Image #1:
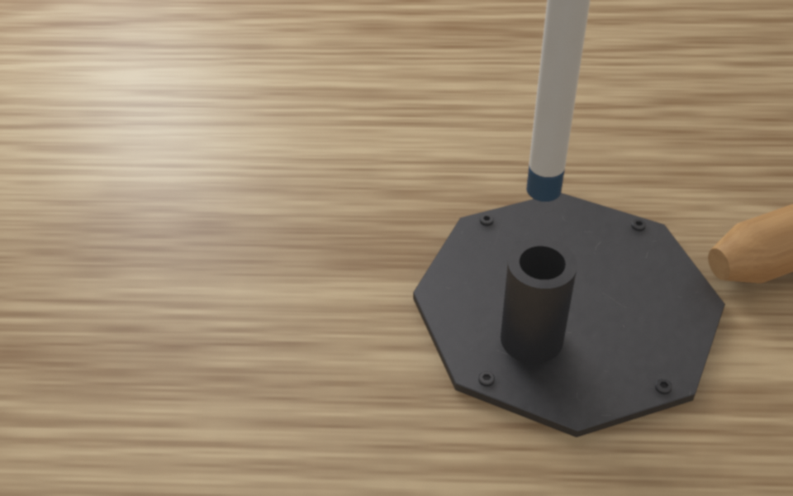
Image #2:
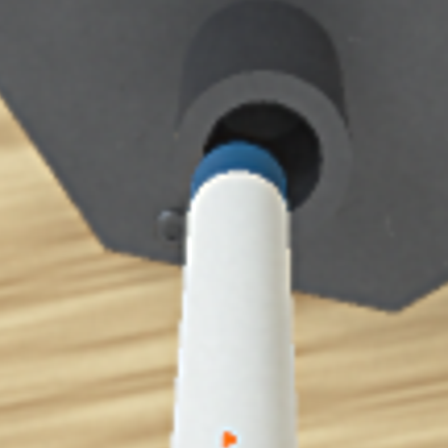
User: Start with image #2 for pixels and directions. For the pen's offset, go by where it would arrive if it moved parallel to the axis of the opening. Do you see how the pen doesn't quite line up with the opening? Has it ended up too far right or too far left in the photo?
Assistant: It's ended up too far left.

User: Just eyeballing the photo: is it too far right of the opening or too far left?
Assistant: It's too far left.

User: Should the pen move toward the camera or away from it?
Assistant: away

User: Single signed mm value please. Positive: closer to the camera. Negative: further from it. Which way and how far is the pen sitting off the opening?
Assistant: 4.2
